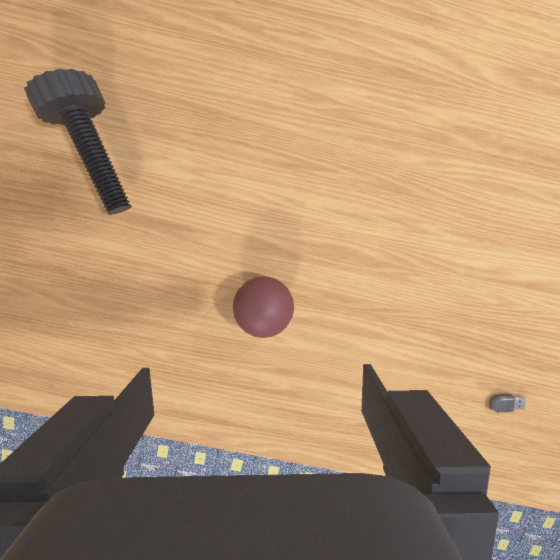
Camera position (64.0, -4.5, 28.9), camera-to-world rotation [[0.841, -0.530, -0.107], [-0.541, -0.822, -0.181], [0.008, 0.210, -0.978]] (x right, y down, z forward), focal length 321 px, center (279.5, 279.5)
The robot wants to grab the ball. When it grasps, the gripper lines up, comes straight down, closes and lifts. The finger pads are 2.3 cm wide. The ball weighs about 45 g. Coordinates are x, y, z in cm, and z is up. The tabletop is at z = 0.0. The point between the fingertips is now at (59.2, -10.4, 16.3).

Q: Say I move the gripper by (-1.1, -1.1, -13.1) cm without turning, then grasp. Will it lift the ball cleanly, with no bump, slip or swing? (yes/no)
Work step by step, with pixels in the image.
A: Open fingertips: (209, 322) and (317, 321)
Their height above the table: 3.2 cm
Way in: clear.
The fingers overlap it by 2.0 cm from their tips.
Width at the pads: 4.9 cm
Once gripped, the pads press on it about 10° from head-on.
Weight: about 45 g
Center of mass: (263, 306), 1.1 cm horizontally from the middle of where it's gripped
The pads can hold that.
Answer: yes
